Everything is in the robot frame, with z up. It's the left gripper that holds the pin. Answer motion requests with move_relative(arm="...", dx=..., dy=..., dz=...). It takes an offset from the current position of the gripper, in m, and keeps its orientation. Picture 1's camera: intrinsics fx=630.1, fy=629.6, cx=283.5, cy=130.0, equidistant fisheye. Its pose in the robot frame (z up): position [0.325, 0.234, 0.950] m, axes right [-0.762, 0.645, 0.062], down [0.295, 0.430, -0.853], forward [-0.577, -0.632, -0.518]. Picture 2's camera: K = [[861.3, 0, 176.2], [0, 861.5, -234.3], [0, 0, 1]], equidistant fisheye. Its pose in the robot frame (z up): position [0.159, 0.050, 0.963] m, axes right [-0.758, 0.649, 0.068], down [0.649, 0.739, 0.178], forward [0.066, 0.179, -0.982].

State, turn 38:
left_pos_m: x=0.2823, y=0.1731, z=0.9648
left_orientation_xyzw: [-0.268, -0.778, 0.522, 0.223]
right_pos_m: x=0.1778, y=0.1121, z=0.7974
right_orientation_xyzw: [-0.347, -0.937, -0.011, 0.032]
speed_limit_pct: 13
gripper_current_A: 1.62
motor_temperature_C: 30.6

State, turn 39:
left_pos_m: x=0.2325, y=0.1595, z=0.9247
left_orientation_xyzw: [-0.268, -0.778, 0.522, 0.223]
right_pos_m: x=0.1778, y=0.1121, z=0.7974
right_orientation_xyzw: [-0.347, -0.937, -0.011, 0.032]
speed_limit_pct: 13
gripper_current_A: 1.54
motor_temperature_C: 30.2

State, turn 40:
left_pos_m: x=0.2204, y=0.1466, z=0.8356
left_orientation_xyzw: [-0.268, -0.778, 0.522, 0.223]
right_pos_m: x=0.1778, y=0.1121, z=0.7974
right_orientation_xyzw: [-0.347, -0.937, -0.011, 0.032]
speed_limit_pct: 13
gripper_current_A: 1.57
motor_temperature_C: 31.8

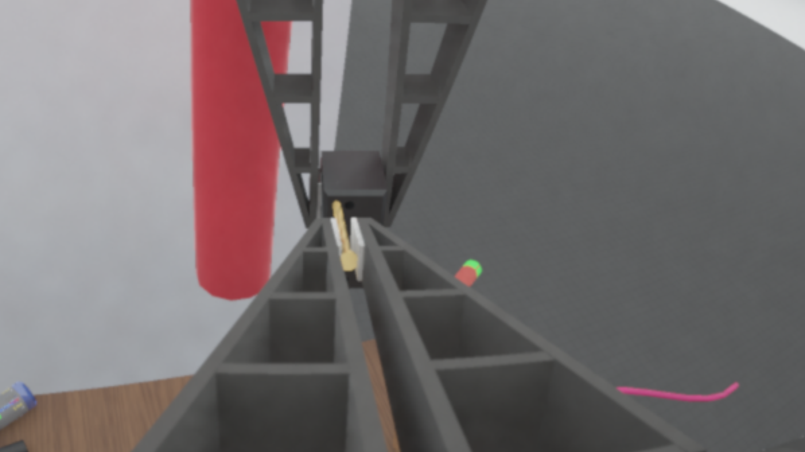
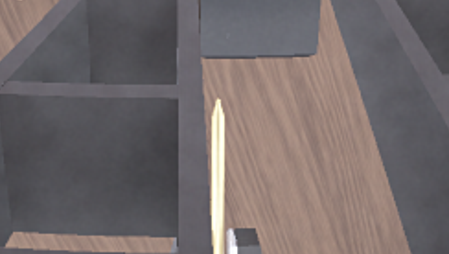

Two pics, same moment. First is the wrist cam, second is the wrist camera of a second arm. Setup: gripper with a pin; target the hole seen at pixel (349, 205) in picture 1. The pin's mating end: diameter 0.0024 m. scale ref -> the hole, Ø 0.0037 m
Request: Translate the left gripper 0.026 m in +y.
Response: move_relative(arm="left", dx=0.0000, dy=0.0260, dz=0.0000)

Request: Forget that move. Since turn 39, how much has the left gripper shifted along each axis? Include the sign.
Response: x=-0.0121, y=-0.0129, z=-0.0891

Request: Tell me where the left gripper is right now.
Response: x=0.2204, y=0.1466, z=0.8356
